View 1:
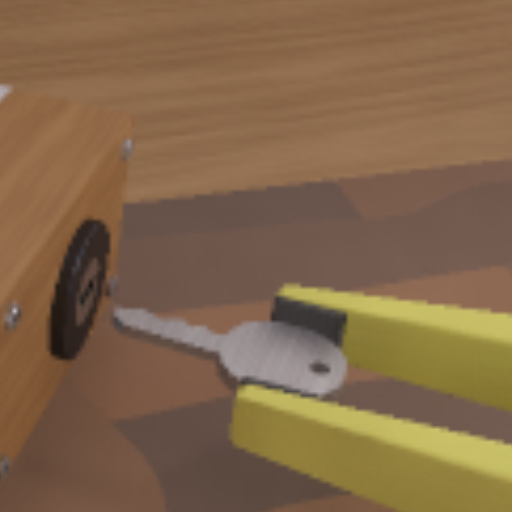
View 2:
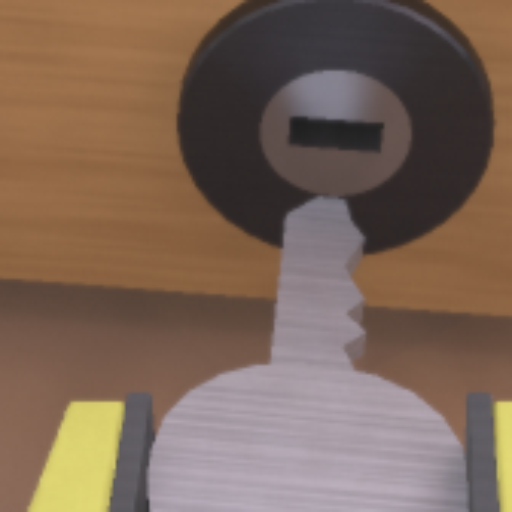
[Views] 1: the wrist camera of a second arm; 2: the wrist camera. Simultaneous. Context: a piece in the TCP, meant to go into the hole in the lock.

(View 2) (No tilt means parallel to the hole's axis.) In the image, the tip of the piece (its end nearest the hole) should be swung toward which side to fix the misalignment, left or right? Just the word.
left

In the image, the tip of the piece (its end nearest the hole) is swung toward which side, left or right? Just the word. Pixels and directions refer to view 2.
right

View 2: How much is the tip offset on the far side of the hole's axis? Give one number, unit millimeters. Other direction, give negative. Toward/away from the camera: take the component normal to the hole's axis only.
3.9

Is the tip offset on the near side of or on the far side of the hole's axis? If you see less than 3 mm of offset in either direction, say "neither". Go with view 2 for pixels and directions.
Far side

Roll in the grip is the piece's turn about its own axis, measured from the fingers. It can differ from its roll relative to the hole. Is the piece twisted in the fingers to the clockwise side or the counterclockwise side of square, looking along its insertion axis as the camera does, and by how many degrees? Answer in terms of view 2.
the clockwise side, 6.1 degrees

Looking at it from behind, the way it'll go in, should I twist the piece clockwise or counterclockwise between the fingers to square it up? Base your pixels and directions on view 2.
counterclockwise
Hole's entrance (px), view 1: (87, 291)
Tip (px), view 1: (114, 315)
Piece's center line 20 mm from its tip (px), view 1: (210, 343)
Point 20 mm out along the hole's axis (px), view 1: (184, 316)
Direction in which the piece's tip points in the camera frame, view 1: [-0.91, -0.28, 0.32]
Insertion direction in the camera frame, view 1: [-0.92, -0.25, 0.31]
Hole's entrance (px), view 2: (335, 134)
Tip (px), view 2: (330, 208)
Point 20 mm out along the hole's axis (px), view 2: (331, 272)
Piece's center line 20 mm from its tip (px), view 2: (318, 362)
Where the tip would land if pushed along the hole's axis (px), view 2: (331, 168)
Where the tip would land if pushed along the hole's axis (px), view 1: (85, 307)
